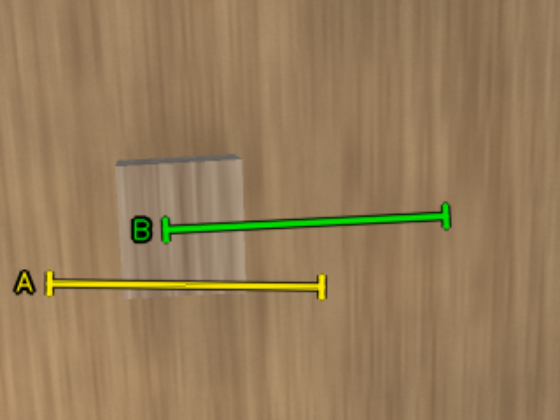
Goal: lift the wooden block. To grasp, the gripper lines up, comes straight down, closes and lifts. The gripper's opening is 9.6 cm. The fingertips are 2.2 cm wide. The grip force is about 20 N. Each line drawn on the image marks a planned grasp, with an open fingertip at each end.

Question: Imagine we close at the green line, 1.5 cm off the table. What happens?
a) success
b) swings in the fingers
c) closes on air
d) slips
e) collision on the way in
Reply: e
